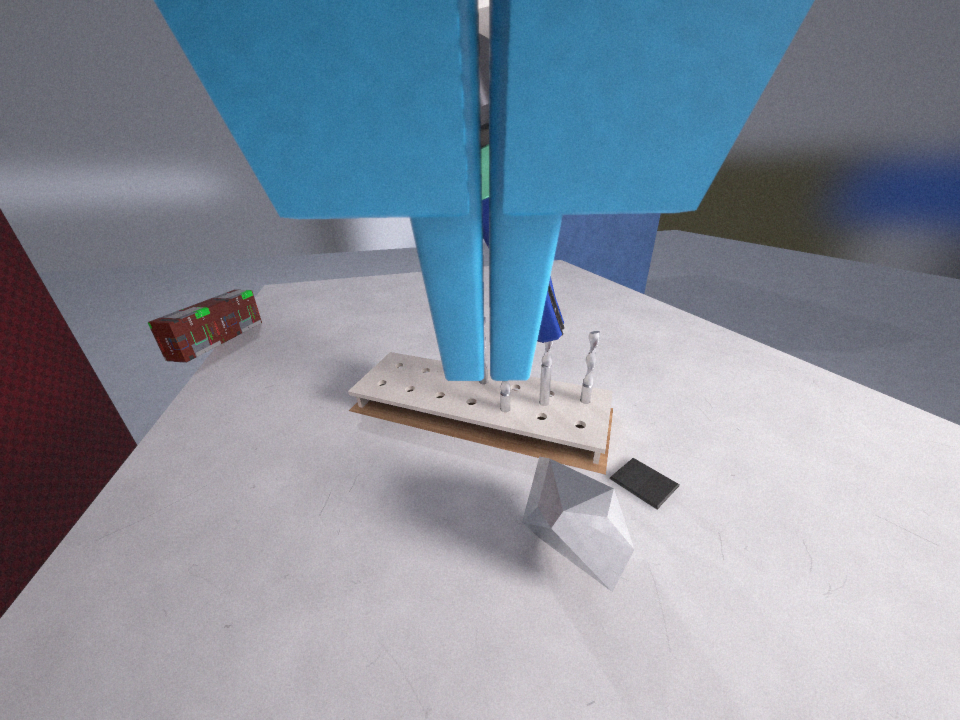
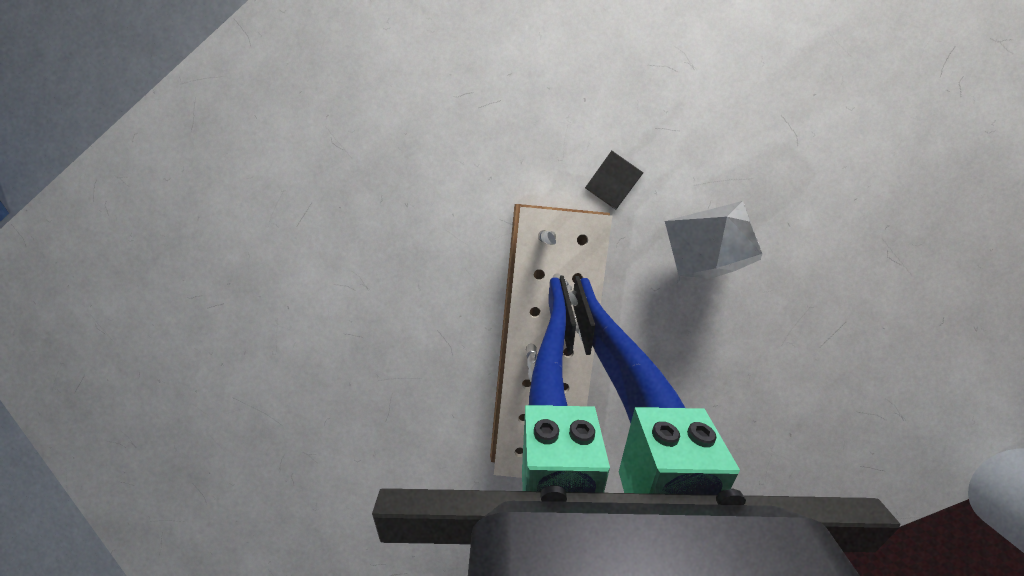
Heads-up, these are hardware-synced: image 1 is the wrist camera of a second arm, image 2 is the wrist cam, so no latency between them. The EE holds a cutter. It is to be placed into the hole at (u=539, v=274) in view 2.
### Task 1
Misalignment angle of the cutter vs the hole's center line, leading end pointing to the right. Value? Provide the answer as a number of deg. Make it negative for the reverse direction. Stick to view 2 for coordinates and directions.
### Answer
1
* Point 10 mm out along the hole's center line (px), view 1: [550, 381]
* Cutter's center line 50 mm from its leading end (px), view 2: [568, 293]
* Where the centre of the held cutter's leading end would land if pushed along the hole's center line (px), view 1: [544, 403]
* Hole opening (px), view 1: [549, 393]
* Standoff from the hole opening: 0.0002 m
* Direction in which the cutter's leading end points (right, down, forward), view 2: [0.03, -0.14, 0.99]
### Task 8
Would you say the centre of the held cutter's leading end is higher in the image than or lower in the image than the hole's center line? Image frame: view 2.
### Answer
Lower
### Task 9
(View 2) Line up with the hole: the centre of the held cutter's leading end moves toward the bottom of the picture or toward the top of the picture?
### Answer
Up
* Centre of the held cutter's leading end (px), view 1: [544, 403]
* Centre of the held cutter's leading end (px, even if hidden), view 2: [557, 278]
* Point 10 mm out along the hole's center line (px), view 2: [540, 277]
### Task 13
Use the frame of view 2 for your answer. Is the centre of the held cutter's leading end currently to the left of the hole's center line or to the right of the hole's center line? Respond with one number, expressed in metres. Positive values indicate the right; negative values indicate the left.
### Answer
0.0106
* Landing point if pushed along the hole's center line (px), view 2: [557, 278]
